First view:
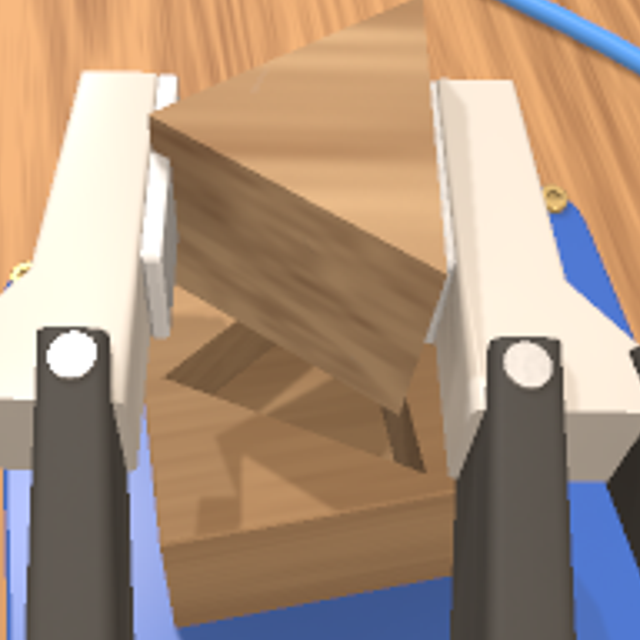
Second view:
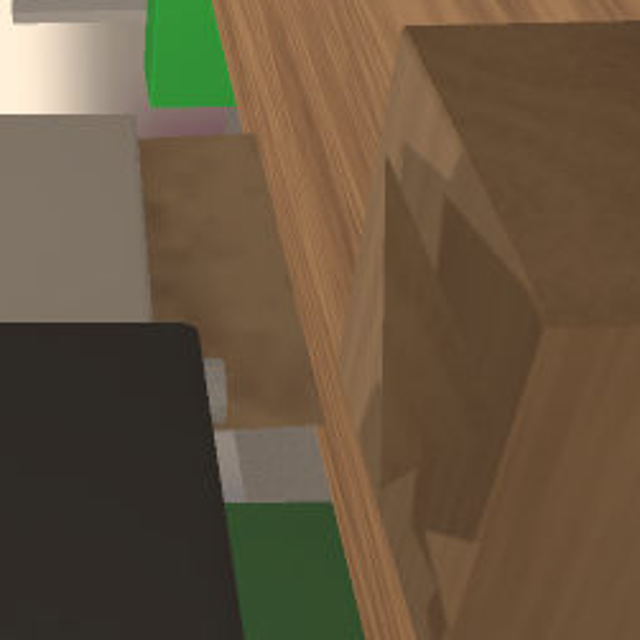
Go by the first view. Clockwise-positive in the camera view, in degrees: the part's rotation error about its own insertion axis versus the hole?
11°
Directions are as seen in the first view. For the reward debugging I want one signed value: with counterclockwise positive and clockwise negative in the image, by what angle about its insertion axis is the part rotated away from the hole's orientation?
-11°
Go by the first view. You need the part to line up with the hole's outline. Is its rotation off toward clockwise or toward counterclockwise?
It's off toward clockwise.
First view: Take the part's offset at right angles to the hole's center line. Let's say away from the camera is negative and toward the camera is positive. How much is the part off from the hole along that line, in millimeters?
-4 mm
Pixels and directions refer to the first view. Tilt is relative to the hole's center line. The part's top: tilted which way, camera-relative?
Toward the camera.
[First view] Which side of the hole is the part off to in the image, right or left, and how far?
Left, 1 mm
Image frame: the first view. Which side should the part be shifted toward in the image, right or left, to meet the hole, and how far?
Right, 1 mm
